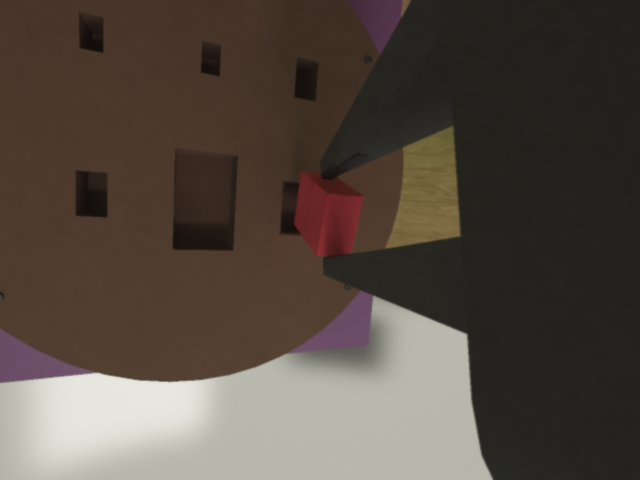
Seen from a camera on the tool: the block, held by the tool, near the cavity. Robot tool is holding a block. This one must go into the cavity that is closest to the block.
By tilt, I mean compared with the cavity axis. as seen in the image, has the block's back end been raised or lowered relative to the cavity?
it's been lowered.
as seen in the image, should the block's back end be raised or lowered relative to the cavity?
it should be raised.
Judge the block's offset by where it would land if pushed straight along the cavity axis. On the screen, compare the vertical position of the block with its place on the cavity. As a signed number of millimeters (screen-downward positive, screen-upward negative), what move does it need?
+4.9 mm
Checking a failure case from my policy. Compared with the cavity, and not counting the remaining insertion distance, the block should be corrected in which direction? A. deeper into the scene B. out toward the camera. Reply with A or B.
B
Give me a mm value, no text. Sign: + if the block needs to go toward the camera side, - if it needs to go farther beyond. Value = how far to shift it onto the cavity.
2.9
